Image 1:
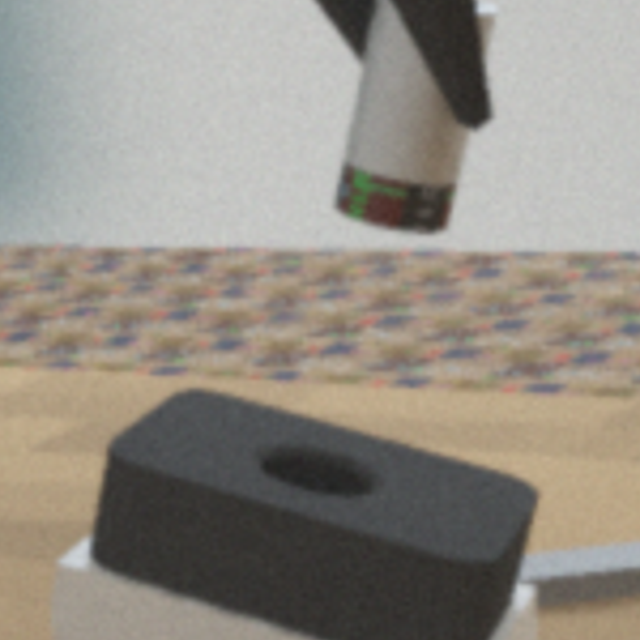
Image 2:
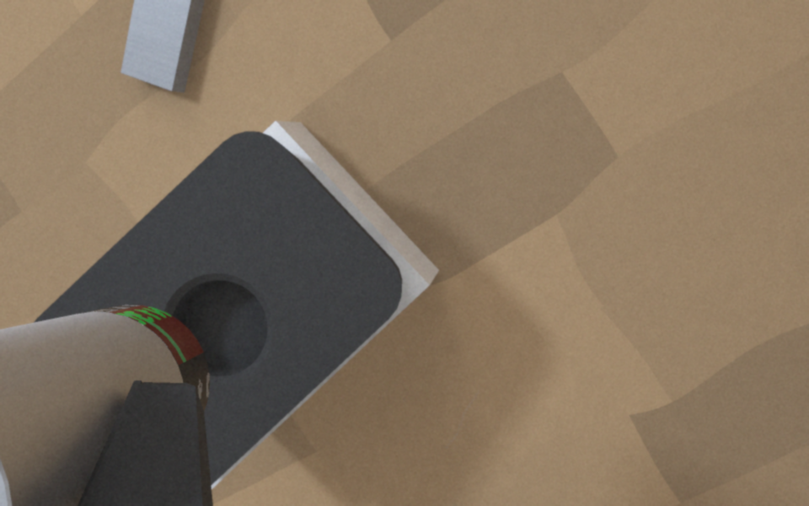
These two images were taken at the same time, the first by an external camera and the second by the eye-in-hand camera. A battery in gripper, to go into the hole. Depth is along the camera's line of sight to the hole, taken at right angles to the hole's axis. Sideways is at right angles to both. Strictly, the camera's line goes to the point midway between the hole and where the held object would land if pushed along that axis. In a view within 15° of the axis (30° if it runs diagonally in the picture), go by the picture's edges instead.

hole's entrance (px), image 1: (317, 470)
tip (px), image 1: (390, 217)
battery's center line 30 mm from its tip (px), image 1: (418, 87)
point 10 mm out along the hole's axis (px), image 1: (326, 430)
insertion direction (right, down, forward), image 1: [-0.15, 0.94, 0.31]
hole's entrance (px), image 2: (216, 329)
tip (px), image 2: (133, 381)
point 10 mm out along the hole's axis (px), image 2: (204, 334)
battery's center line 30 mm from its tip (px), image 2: (14, 440)
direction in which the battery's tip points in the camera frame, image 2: [0.00, -0.02, 1.00]
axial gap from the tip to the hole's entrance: 64.4 mm
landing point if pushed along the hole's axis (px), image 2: (241, 328)
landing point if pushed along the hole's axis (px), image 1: (333, 481)

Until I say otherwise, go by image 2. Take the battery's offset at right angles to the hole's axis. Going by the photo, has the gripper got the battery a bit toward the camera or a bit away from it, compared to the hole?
A bit toward the camera, 6.2 mm.

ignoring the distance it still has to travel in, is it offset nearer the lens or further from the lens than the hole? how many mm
nearer the lens, 6.2 mm
